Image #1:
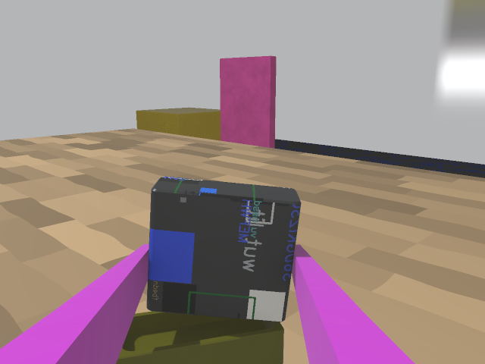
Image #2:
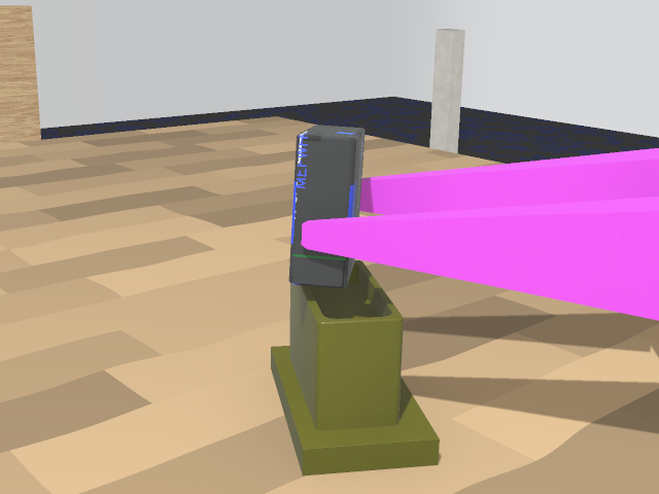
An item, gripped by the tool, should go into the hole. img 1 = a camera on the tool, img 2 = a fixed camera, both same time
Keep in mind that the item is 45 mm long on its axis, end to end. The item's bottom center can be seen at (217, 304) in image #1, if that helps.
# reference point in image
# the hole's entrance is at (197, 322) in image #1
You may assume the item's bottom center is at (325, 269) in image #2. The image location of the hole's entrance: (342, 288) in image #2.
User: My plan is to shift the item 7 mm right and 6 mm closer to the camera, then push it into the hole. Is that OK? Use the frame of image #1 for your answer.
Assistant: No. That move goes the wrong way. Tilt the item's back end 5 deg left and 2 deg farther from the camera, pivoting on its bottom. Roll it 16 deg counterclockwise, as seen from its back end. Shift the item 7 mm left and 6 mm closer to the camera. Then push it straight in.

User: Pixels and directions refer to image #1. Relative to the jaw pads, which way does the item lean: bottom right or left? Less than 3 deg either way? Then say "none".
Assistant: Left
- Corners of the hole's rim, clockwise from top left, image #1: (121, 318), (258, 298), (276, 327), (121, 353)
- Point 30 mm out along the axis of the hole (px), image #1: (195, 245)
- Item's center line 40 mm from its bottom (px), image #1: (226, 203)
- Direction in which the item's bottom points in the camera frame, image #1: [-0.09, 0.96, 0.26]
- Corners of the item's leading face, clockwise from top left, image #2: (308, 252), (355, 256), (344, 288), (290, 284)
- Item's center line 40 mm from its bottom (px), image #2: (332, 147)
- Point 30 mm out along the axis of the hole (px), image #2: (344, 197)
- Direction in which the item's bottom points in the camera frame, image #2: [-0.06, 0.98, 0.20]
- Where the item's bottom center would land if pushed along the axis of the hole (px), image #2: (324, 280)
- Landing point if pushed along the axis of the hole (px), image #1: (217, 313)

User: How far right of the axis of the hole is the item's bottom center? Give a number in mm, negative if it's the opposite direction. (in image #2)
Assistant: -6
